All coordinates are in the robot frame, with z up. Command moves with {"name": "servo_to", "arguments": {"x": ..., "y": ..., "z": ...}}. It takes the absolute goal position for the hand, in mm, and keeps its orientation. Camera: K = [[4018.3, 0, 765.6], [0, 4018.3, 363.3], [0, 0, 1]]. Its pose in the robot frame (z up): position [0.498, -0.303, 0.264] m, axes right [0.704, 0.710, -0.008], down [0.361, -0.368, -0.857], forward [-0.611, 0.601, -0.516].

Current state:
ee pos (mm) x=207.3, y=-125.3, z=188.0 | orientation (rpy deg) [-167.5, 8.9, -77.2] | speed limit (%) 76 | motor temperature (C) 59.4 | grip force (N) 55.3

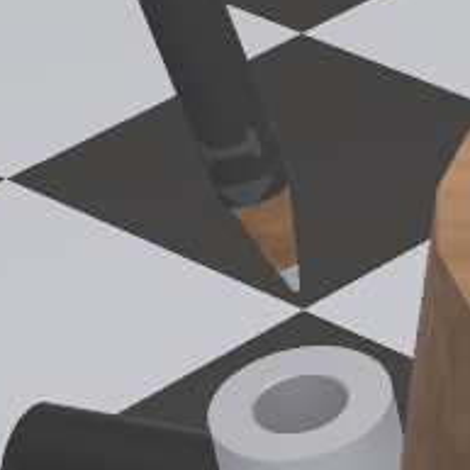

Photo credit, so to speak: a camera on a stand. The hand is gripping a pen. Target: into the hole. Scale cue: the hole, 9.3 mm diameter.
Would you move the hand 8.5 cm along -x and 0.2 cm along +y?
{"name": "servo_to", "arguments": {"x": 122.3, "y": -123.3, "z": 188.0}}
